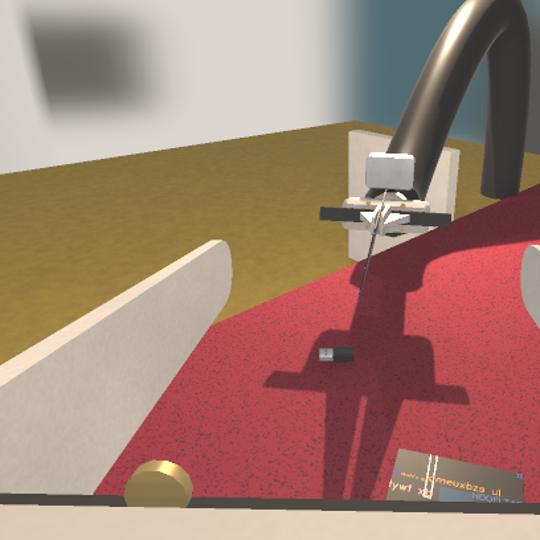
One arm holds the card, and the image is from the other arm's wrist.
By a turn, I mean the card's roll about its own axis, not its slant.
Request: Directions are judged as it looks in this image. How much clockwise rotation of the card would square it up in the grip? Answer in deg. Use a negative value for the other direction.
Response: -11
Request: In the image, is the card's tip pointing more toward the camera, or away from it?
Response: Toward
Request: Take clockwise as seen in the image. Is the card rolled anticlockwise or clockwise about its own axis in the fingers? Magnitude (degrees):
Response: Clockwise, 11°
